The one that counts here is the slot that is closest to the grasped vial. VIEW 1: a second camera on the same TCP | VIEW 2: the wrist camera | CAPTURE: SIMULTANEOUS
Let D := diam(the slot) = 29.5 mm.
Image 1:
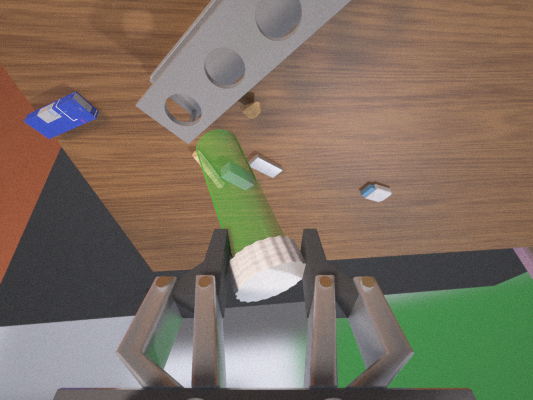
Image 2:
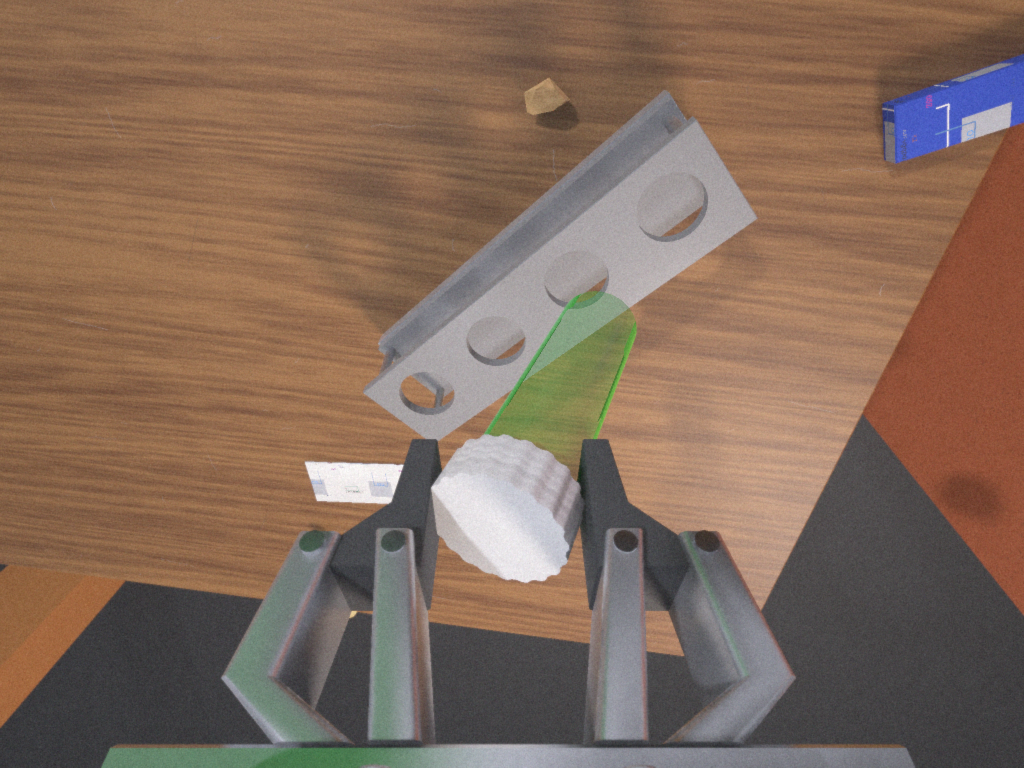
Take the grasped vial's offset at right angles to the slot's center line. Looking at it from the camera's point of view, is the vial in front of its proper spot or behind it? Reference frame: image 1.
behind
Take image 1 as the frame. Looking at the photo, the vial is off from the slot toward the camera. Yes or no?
No
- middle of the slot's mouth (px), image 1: (224, 69)
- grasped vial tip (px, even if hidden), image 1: (217, 146)
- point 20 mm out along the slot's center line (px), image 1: (221, 82)
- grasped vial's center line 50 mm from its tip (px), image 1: (242, 207)
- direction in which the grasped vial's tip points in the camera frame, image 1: [-0.36, -0.73, 0.59]
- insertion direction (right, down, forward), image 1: [0.00, -0.76, 0.65]
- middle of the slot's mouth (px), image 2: (576, 280)
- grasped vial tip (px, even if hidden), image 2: (598, 324)
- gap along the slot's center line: 65.4 mm
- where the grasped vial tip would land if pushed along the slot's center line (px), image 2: (579, 245)
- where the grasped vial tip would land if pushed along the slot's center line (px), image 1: (227, 91)
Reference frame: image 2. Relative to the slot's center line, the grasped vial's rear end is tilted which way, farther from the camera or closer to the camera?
closer
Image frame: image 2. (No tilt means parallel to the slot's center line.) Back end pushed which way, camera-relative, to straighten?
Away from the camera.
